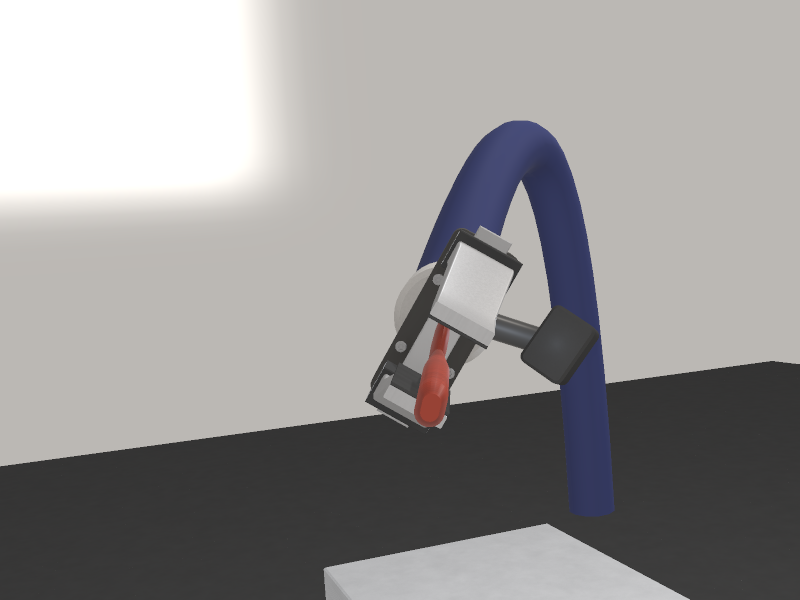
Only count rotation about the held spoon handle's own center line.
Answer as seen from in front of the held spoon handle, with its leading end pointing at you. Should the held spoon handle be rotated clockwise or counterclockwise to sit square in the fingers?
Clockwise
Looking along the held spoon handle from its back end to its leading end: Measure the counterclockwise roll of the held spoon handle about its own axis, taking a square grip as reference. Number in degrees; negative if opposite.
-16.5
